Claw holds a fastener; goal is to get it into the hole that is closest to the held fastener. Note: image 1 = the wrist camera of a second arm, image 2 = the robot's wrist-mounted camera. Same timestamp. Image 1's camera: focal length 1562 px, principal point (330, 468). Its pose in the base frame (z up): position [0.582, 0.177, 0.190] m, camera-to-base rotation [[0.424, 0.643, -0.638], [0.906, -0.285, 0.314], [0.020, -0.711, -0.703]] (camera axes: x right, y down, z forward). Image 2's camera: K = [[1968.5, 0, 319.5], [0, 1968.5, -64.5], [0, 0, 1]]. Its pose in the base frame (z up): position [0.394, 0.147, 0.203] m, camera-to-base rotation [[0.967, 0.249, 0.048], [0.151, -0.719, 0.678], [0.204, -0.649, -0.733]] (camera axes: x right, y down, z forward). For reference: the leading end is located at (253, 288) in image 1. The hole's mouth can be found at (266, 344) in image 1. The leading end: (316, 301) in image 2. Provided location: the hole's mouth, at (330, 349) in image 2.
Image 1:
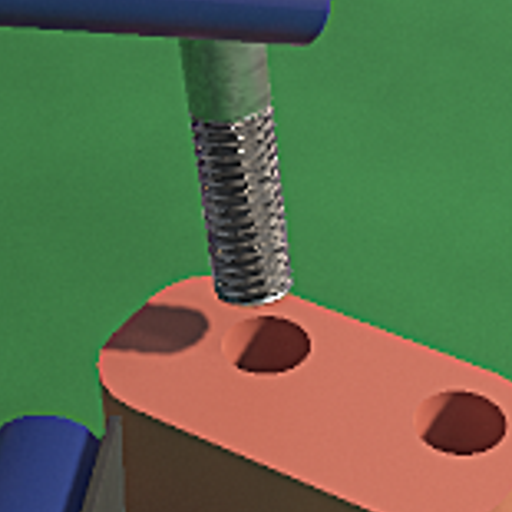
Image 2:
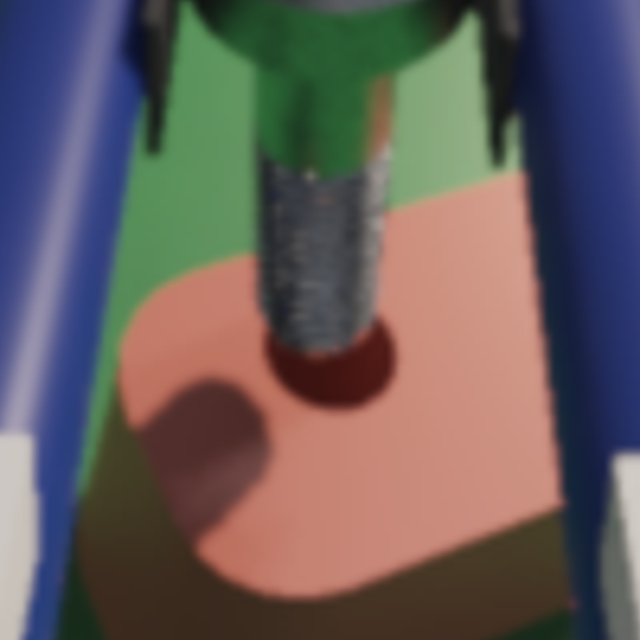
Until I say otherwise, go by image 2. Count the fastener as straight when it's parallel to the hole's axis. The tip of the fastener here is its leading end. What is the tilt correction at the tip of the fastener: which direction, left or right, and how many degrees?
Left, 10°
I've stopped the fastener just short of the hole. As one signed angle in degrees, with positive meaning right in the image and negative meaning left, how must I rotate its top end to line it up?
10°
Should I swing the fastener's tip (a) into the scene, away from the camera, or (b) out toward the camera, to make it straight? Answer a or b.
b
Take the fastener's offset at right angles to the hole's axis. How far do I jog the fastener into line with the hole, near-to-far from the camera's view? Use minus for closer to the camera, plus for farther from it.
+1.1 mm
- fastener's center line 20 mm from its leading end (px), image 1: (237, 165)
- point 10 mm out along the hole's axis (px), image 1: (265, 292)
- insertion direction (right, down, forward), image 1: [-0.02, 0.71, 0.70]
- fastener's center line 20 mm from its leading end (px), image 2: (321, 181)
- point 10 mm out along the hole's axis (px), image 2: (352, 296)
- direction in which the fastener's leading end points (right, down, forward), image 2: [-0.02, 0.66, 0.75]
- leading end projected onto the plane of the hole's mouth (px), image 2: (298, 346)
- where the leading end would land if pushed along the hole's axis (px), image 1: (254, 333)
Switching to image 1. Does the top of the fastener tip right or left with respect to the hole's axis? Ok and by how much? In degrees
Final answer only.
6 deg left
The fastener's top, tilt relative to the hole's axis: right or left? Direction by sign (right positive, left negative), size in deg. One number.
-6
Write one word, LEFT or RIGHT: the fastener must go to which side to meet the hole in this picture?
RIGHT
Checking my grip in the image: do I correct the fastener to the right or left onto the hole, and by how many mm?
Right, 1.7 mm
